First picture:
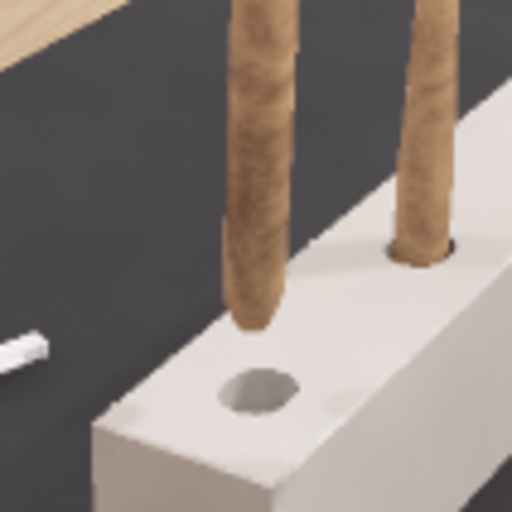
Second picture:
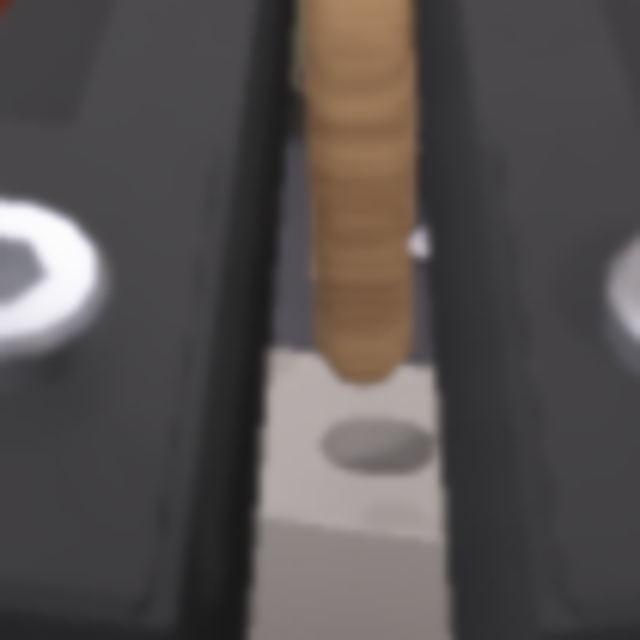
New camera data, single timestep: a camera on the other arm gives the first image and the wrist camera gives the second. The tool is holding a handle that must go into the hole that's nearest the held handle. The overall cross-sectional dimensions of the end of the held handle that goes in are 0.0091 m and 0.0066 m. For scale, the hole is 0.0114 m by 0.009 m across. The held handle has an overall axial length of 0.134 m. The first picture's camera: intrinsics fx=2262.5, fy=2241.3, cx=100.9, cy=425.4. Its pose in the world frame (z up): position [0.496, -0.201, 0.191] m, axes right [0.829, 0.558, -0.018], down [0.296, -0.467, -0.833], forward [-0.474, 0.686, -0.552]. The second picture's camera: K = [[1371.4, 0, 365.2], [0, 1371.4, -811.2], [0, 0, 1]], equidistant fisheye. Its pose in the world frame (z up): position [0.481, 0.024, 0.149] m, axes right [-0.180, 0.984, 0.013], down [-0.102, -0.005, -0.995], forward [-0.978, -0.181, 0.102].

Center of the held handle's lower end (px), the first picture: (253, 321)
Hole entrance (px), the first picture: (258, 391)
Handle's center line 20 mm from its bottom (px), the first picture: (258, 179)
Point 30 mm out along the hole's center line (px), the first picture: (263, 180)
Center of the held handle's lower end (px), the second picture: (363, 372)
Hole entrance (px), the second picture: (378, 446)
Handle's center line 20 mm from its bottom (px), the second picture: (361, 226)
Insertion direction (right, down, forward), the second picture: [-0.01, 0.99, -0.10]
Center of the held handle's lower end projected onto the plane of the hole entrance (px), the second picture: (362, 444)
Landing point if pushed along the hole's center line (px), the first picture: (252, 397)

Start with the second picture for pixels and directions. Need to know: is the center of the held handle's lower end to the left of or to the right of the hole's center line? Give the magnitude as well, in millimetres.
1.6 mm left

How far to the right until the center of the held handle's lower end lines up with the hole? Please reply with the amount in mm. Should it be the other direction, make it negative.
1.6

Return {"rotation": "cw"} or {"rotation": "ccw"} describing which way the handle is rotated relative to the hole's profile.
{"rotation": "ccw"}

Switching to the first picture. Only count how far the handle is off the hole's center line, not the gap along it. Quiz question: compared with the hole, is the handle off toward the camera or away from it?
Toward it

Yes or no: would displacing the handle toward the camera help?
No
